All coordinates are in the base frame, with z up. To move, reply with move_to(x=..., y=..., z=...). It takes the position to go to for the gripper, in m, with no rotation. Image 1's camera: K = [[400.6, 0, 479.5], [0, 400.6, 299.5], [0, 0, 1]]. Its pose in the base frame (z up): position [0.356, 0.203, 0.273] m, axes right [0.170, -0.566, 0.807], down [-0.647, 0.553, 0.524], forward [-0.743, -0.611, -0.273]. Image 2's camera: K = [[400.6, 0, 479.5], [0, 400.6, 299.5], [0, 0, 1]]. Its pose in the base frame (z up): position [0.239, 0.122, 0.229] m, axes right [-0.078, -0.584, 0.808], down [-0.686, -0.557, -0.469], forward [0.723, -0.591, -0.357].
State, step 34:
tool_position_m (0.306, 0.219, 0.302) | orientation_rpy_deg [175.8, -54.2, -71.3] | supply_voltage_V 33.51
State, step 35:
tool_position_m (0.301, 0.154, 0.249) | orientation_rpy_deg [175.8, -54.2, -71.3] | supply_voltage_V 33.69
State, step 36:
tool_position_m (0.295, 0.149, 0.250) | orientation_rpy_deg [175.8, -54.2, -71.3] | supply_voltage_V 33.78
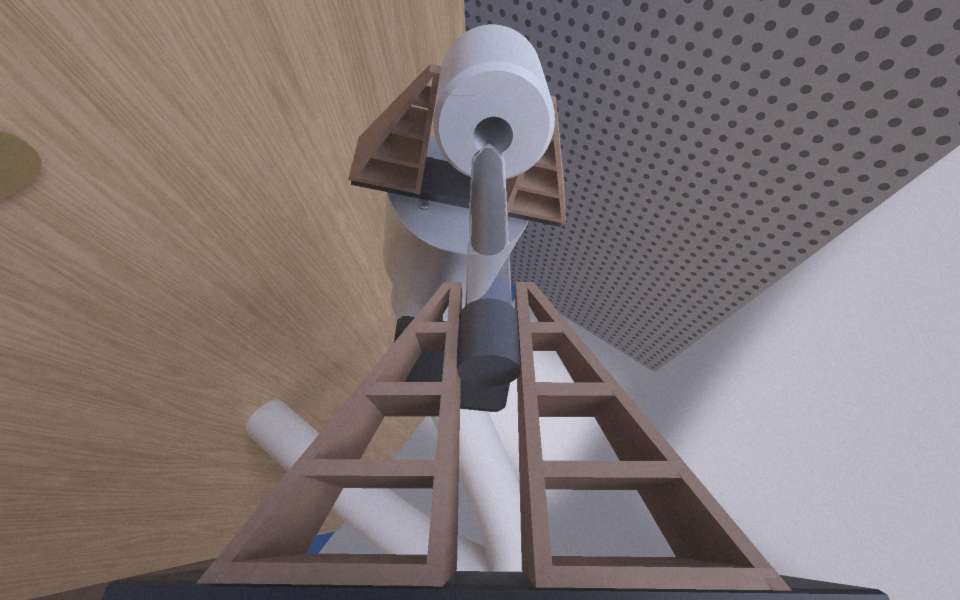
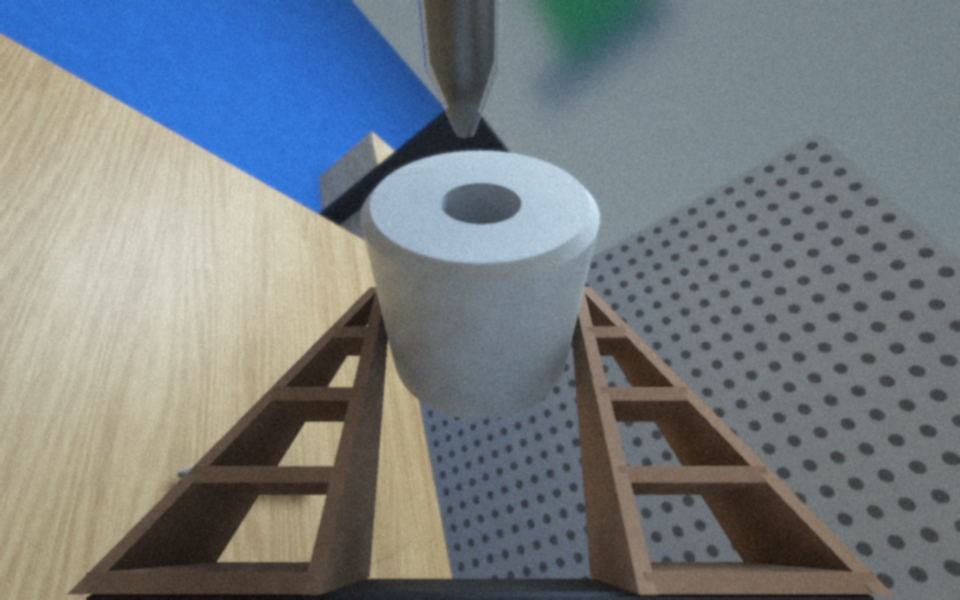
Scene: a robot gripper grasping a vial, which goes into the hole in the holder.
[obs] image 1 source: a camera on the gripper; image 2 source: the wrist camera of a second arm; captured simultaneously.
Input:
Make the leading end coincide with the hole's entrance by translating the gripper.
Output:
move_to(x=0.294, y=0.139, z=0.246)

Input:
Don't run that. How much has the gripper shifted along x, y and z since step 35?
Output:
(-0.006, -0.005, 0.001)

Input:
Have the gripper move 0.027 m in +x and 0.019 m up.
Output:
move_to(x=0.322, y=0.149, z=0.269)
